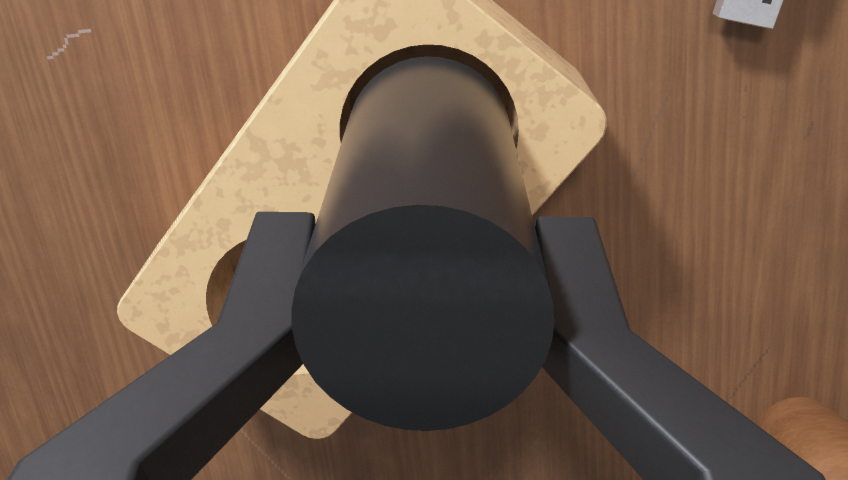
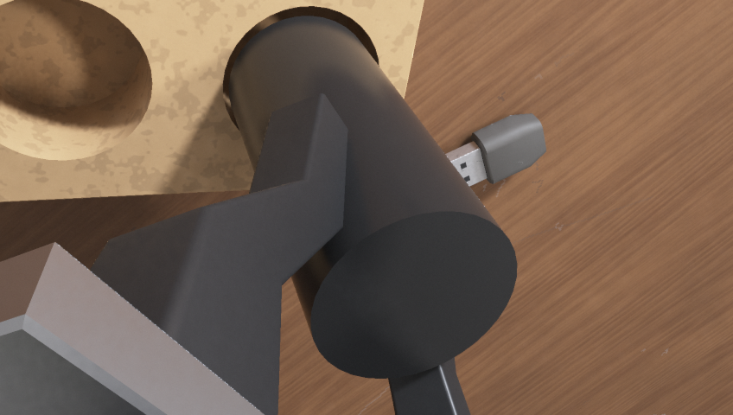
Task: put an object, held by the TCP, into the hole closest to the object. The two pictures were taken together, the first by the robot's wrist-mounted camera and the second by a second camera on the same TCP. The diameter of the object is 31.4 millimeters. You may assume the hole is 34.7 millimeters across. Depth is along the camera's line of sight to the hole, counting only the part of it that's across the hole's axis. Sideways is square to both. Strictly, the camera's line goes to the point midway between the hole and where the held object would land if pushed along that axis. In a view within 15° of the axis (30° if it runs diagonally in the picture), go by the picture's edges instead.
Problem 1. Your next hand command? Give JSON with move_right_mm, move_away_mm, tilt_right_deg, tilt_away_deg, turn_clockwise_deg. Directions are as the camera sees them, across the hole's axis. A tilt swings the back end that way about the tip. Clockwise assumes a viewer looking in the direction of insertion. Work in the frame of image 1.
{"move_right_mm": 0.0, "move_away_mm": -0.5, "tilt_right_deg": 0, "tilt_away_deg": 0, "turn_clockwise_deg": 0}
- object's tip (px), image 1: [429, 137]
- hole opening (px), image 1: [429, 133]
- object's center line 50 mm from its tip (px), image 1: [425, 253]
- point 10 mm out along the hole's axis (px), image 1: [428, 151]
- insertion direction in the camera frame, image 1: [0.00, -0.42, 0.91]
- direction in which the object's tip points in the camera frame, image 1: [0.01, -0.42, 0.91]
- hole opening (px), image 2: [303, 83]
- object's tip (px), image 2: [302, 85]
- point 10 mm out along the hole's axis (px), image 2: [315, 105]
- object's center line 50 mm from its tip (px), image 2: [375, 222]
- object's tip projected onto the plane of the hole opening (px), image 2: [301, 85]
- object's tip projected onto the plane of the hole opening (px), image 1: [429, 136]
